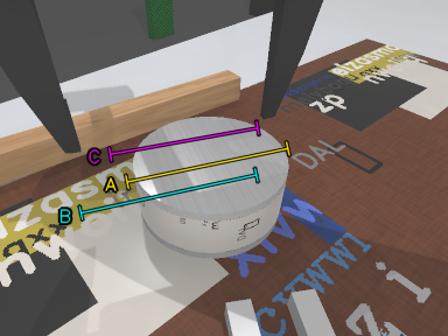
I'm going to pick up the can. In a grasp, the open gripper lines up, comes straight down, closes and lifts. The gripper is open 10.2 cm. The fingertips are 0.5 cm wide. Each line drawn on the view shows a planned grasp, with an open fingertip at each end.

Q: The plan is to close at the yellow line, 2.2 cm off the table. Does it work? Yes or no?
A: Yes
